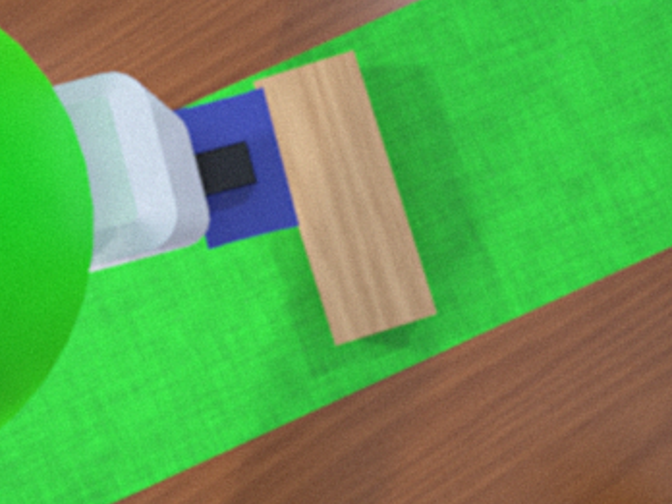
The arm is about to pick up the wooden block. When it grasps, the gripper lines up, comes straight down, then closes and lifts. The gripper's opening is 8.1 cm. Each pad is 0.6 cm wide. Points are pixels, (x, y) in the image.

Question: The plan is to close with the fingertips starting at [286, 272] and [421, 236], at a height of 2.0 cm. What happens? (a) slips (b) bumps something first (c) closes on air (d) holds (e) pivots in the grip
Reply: d
